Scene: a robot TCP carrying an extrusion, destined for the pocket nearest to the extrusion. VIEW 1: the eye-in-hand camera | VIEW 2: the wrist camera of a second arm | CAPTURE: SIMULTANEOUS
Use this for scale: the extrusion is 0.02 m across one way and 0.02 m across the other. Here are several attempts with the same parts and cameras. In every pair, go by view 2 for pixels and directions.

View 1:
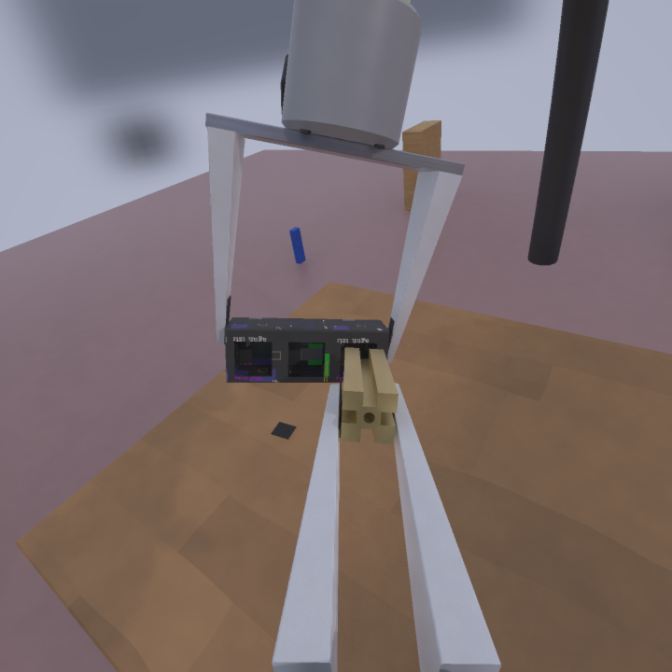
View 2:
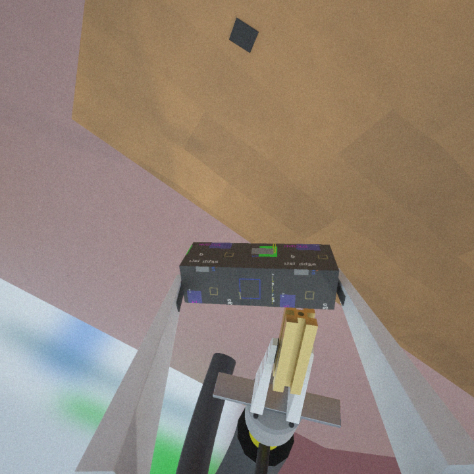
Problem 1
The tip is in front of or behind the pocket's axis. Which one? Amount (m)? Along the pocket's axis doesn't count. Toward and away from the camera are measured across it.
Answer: 0.0020 m in front
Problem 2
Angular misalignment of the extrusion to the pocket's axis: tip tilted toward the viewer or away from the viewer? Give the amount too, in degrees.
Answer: 3.3° away
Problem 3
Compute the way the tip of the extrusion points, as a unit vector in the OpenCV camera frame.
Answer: [0.08, -0.91, -0.40]

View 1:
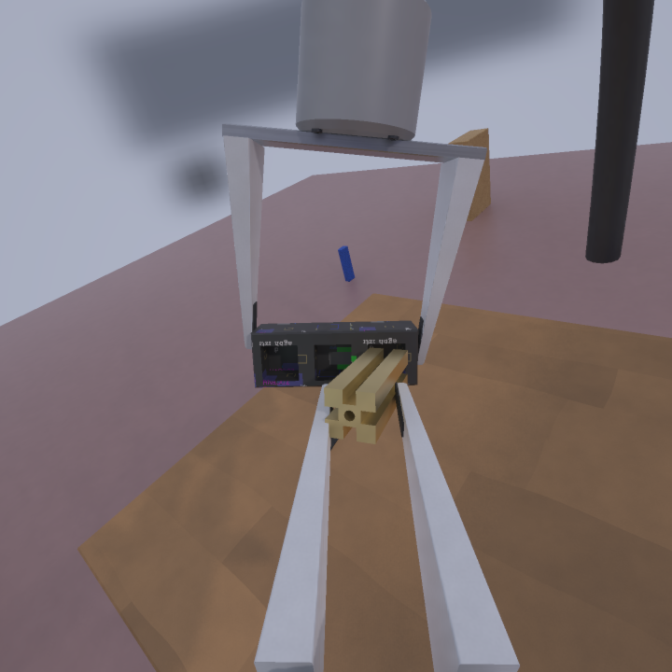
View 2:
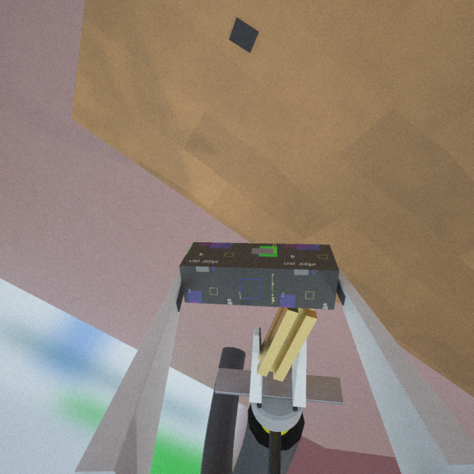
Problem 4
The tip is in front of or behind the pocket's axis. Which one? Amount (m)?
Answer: 0.0001 m behind
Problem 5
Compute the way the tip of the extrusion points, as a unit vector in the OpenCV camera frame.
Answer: [0.27, -0.85, -0.44]

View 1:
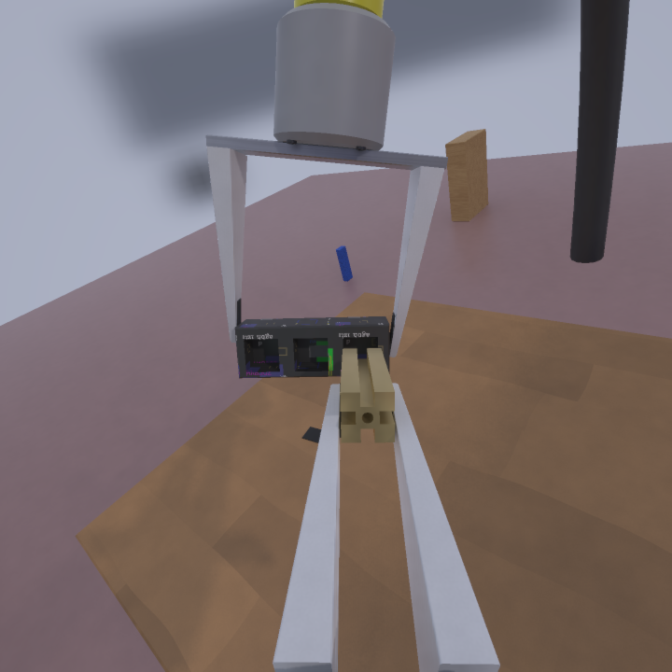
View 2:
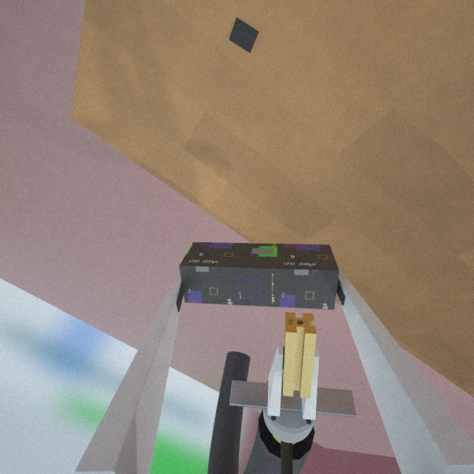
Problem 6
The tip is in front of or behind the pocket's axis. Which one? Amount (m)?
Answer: 0.0000 m
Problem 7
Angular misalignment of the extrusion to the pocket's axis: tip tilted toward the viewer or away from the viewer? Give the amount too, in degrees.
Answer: 0.0°
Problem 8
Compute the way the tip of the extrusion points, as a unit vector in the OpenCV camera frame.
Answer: [-0.04, -0.90, -0.43]

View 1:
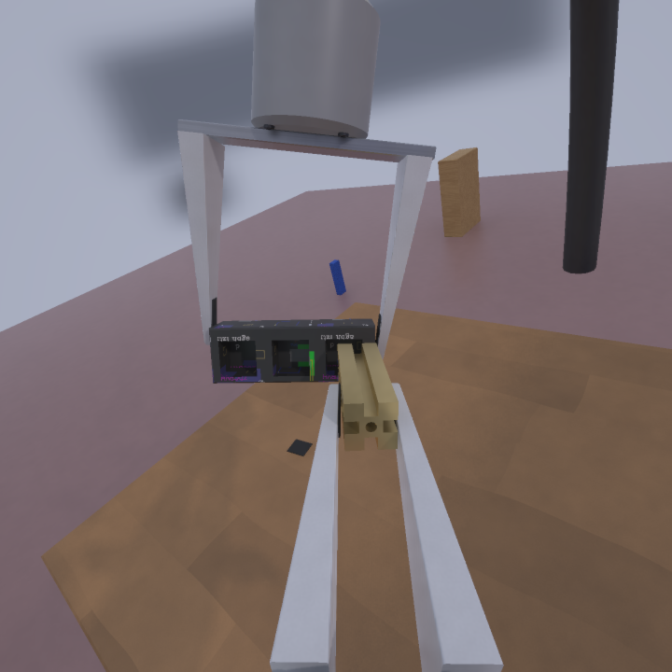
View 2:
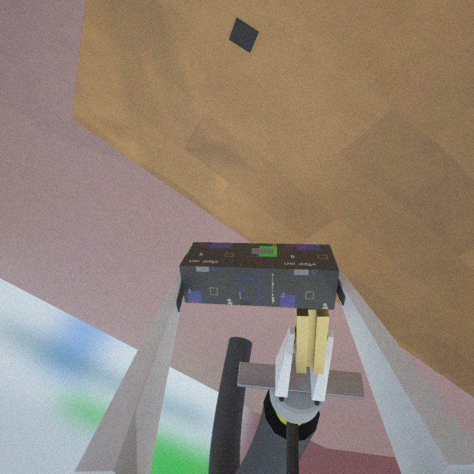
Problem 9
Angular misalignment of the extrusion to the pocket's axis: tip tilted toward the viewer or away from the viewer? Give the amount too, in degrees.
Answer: 8.6° toward
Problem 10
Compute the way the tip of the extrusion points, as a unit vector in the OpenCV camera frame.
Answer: [-0.11, -0.83, -0.54]

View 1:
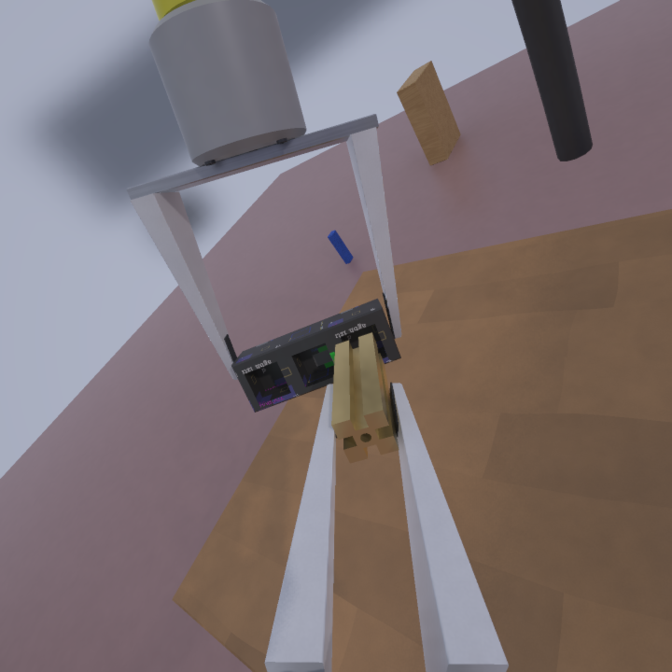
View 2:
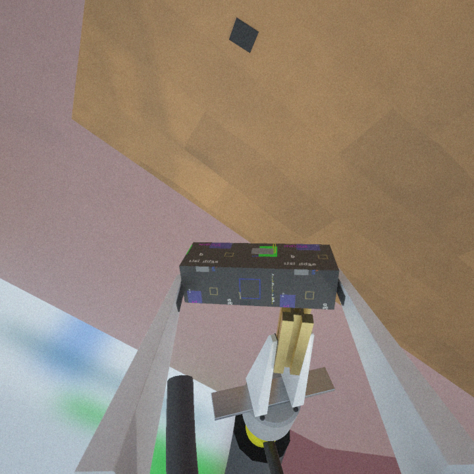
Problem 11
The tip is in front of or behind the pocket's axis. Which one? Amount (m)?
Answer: 0.0013 m in front
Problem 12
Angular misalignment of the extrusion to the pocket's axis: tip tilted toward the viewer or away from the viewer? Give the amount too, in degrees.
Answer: 9.6° toward
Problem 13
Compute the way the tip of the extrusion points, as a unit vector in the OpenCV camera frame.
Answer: [0.01, -0.81, -0.59]

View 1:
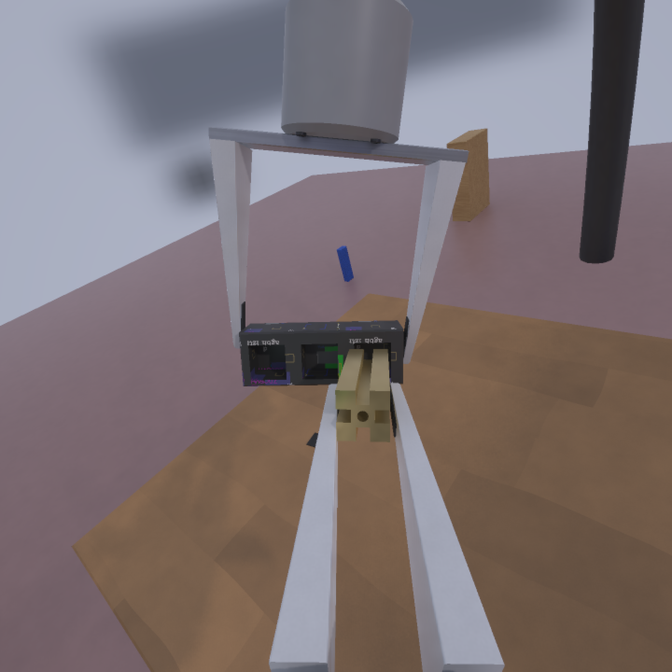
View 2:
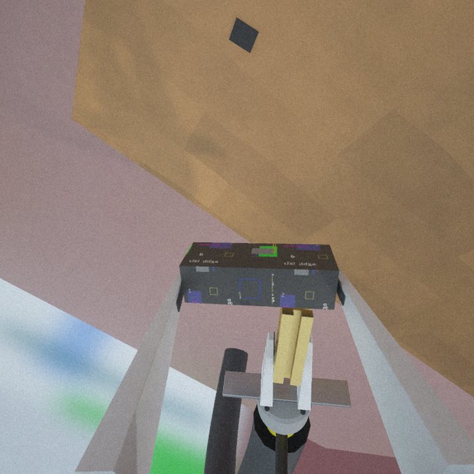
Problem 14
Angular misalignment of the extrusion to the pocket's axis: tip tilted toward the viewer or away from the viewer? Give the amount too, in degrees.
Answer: 1.4° away
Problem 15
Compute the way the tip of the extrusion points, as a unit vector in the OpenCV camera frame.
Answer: [0.04, -0.91, -0.42]
